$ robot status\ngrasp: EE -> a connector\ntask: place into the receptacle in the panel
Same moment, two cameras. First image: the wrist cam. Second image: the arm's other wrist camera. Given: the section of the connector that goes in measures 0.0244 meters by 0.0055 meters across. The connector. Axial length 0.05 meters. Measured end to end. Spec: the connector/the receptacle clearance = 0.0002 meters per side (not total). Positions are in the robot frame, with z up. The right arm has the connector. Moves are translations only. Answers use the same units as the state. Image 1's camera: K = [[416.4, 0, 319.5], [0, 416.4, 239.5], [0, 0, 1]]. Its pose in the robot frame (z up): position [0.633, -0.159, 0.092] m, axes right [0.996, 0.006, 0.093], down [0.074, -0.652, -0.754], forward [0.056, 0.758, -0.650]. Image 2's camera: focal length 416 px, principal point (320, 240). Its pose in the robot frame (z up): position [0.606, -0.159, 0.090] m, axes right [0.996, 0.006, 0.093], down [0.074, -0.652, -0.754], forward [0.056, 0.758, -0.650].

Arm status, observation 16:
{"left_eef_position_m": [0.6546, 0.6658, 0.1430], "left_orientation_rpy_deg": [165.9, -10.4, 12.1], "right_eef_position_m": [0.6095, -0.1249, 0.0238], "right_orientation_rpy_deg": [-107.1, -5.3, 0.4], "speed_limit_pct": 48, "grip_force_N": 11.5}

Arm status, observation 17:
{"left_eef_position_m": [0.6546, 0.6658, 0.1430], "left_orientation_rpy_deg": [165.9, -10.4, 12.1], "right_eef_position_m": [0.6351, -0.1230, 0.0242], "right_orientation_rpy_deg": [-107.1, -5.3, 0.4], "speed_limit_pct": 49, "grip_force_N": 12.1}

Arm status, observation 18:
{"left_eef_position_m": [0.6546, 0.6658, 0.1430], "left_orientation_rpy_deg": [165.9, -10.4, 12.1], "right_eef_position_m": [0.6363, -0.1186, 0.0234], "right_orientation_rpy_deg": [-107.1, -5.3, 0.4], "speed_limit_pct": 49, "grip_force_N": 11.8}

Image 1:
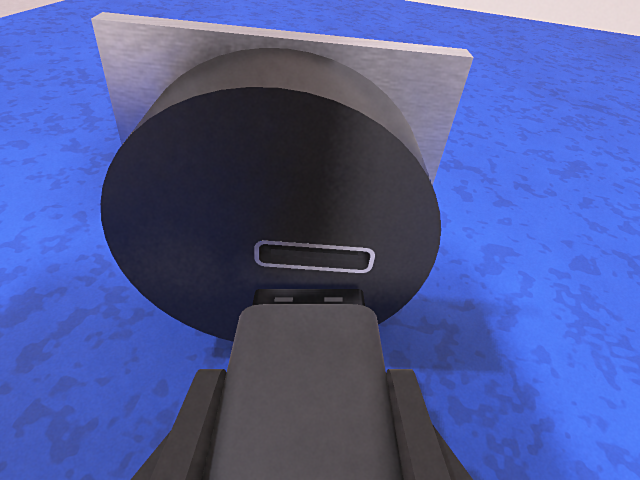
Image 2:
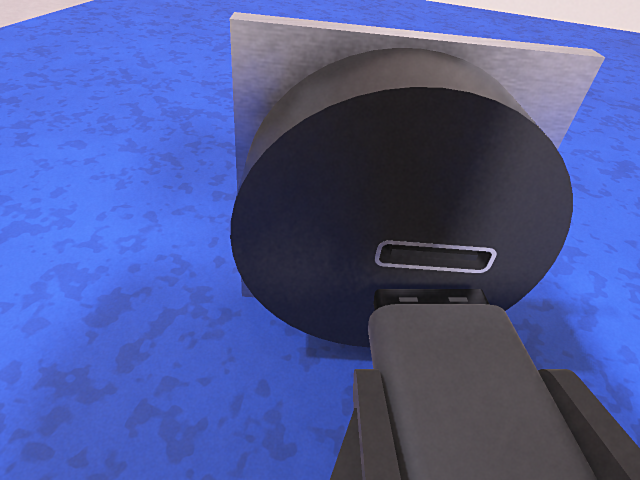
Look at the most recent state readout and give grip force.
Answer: 11.8 N
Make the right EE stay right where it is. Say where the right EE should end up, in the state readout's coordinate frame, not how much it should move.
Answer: [0.6363, -0.1186, 0.0234]
